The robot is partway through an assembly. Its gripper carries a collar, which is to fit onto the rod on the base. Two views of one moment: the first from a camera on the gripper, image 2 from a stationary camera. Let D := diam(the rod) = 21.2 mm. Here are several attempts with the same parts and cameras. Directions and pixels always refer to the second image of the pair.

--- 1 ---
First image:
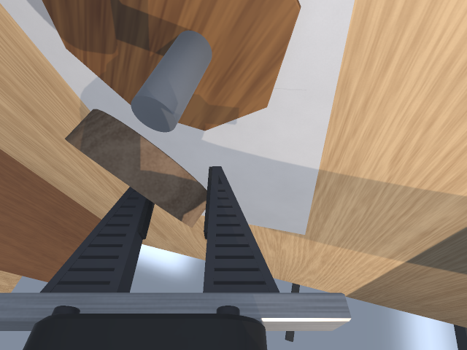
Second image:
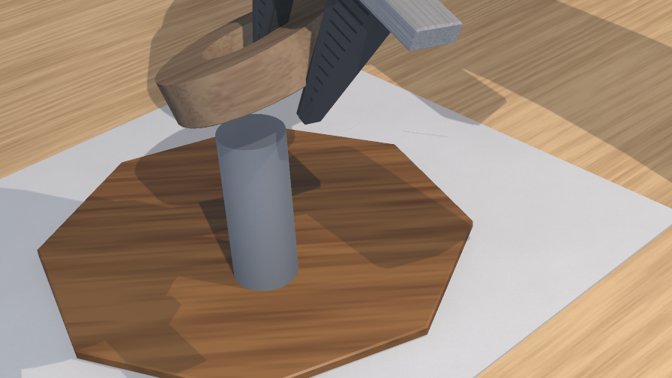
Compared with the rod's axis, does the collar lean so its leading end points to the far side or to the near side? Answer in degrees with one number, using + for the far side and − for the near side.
-13
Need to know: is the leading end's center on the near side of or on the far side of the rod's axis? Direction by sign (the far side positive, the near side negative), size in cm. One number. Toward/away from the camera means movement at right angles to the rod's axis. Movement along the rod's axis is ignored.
-1.05
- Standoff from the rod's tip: 2.26 cm

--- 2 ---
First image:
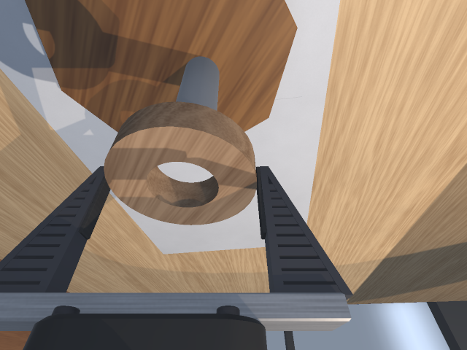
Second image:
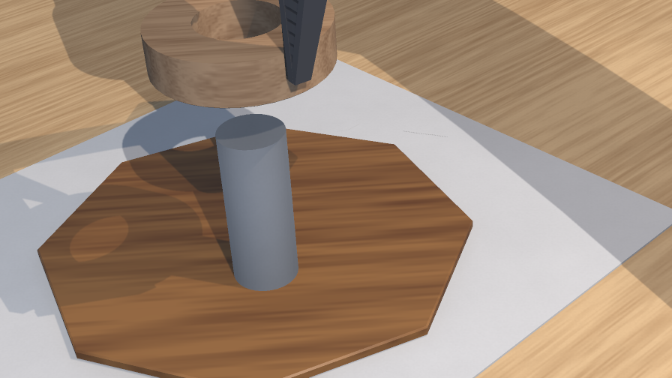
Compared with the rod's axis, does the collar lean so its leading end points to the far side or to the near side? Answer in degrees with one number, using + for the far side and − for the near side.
0
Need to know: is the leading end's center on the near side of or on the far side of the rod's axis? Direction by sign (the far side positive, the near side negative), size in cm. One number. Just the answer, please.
0.00
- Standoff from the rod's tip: 2.33 cm

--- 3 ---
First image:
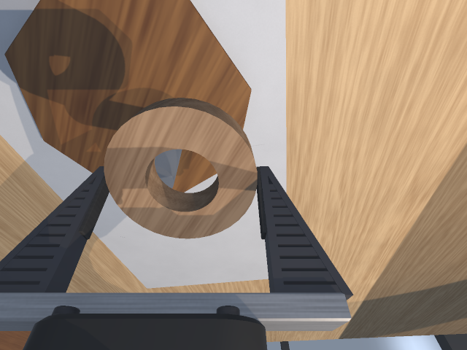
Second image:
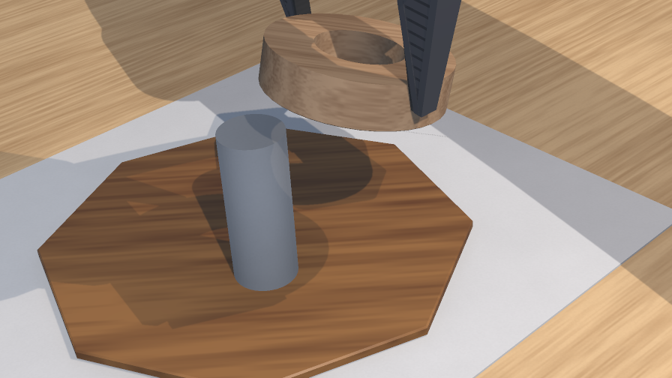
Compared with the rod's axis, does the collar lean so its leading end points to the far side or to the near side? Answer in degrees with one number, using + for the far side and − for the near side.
-6
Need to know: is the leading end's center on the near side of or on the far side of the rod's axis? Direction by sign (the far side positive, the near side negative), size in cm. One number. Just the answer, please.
-0.83
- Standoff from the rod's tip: 1.56 cm

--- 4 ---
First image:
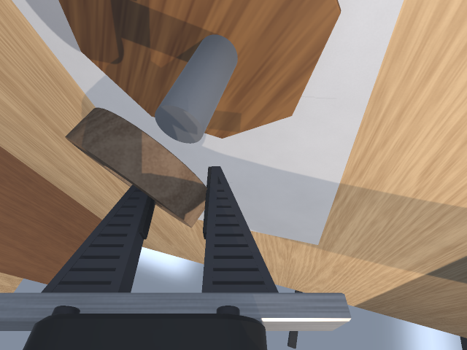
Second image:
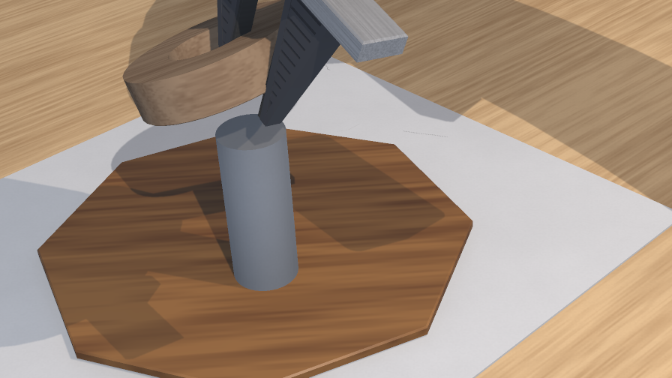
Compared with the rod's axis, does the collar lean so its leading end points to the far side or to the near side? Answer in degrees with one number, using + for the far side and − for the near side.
-12
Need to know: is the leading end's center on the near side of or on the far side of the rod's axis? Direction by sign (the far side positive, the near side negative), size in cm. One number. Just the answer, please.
0.17
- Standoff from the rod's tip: 1.66 cm

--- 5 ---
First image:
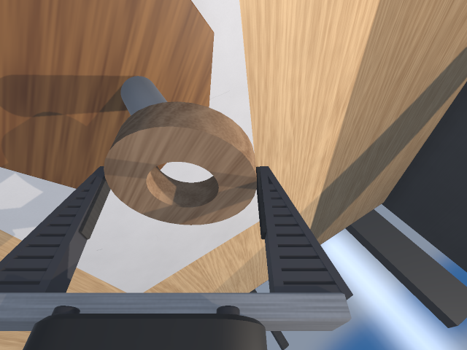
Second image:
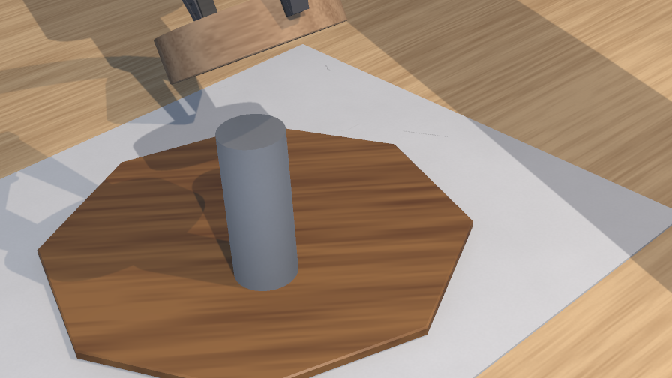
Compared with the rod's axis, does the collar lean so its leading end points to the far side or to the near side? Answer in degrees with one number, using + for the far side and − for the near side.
-27
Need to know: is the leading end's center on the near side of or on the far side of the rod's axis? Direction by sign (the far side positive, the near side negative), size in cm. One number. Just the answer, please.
0.26
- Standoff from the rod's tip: 2.44 cm

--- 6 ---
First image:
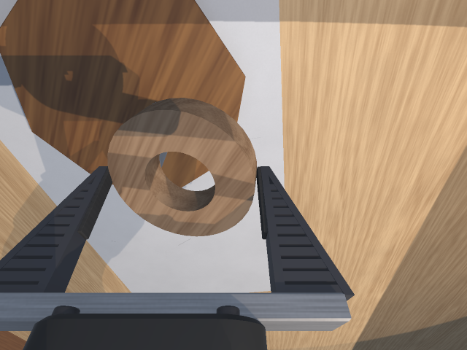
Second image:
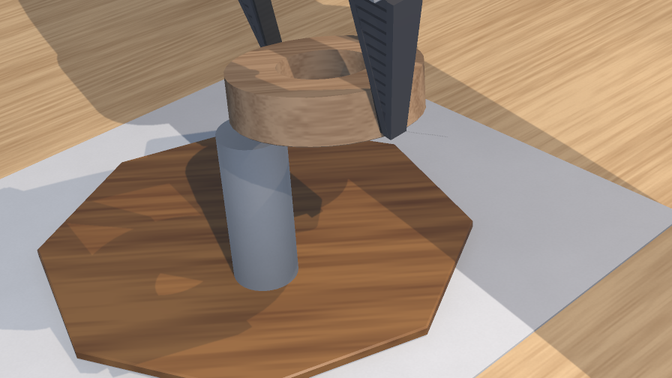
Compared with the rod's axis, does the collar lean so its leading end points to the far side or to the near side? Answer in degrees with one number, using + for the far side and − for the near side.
-10
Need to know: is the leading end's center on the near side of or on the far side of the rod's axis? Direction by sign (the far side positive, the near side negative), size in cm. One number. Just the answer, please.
-1.98
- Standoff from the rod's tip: 1.62 cm
